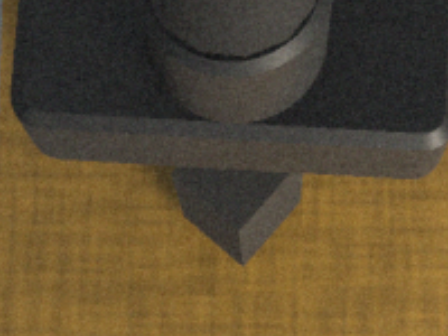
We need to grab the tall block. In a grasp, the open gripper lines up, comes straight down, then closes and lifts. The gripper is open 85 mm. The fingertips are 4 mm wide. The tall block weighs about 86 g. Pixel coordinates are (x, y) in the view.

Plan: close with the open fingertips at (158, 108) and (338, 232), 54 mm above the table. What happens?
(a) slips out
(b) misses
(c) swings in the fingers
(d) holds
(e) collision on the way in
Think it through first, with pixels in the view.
Way in: clear.
The fingers overlap it by 24 mm from their tips.
Width at the pads: 33 mm
Once gripped, the pads press on it about 5° from head-on.
Weight: about 86 g
Center of mass: (240, 188), 5 mm horizontally from the middle of where it's gripped
The pads can hold that.
Answer: d
